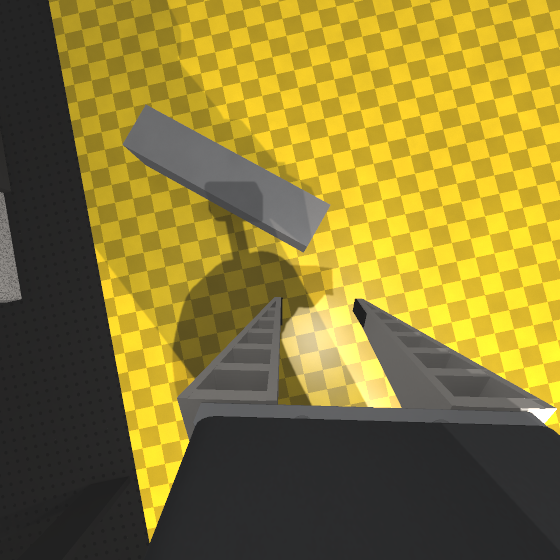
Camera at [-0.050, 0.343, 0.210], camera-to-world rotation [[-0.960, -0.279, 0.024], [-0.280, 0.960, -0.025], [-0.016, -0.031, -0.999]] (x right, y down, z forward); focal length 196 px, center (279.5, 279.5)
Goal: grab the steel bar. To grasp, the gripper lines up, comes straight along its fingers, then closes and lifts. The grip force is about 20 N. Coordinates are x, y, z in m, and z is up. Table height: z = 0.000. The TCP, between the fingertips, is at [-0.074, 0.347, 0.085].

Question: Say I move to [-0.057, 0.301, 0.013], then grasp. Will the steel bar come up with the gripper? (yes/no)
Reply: no

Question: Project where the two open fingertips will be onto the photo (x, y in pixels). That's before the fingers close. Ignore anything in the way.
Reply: [279, 247] and [323, 248]

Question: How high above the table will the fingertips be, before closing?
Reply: 0.013 m

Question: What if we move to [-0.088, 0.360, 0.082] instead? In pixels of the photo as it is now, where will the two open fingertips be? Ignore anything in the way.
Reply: [296, 327] and [366, 329]

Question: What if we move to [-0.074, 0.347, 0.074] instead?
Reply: [282, 302] and [348, 303]

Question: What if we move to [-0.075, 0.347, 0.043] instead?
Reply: [283, 299] and [336, 300]

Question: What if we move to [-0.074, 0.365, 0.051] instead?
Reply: [276, 320] and [332, 321]
